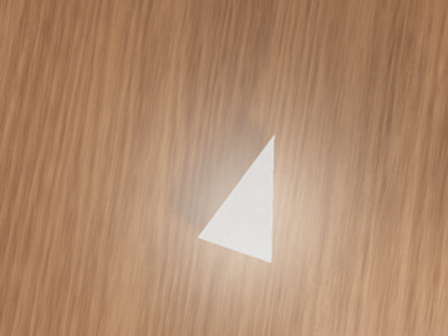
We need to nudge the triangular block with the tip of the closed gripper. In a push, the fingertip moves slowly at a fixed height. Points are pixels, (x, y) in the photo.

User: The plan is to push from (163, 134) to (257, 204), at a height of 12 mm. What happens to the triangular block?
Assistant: It slides, and turns clockwise by about 45° (seen from above).
